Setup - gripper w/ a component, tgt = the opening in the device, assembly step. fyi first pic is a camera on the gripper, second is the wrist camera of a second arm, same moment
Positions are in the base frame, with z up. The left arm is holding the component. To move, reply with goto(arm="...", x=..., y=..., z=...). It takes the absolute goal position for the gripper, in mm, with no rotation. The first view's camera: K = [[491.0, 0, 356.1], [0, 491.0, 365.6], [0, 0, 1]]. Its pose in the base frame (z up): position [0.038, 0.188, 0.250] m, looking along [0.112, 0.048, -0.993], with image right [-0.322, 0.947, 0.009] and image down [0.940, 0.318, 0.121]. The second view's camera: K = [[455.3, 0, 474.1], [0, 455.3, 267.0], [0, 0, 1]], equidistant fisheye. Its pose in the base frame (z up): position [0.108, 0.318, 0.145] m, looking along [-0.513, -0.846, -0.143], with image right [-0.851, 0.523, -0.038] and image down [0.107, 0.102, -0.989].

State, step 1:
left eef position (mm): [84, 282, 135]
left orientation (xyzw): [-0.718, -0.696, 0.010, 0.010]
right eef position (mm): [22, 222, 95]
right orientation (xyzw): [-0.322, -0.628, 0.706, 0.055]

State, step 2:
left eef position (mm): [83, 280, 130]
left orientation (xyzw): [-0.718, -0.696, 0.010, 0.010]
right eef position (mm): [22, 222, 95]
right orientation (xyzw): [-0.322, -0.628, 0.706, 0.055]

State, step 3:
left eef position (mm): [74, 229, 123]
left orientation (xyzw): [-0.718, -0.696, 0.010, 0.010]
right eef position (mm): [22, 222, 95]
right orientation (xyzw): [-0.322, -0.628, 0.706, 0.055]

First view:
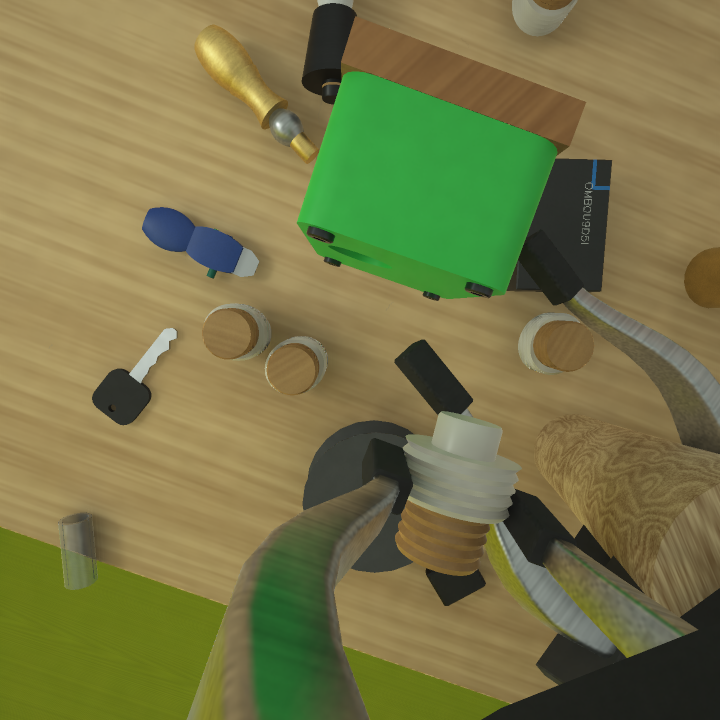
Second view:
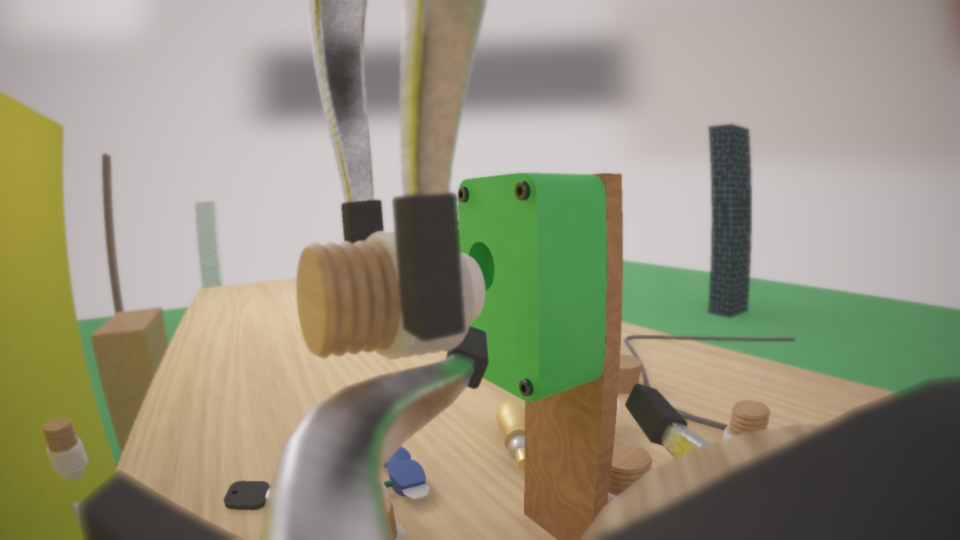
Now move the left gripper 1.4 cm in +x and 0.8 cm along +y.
goto(arm="left", x=88, y=237, z=123)

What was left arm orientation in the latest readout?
[-0.718, -0.696, 0.010, 0.010]

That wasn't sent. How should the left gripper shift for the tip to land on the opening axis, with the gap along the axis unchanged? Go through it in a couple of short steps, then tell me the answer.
Now at [74, 229, 123]
Move by [0, -41, -2]
x: 74 + 0 = 74
y: 229 - 41 = 188
z: 123 - 2 = 121
Final answer: goto(arm="left", x=74, y=188, z=121)

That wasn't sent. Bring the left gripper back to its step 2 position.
goto(arm="left", x=83, y=280, z=130)
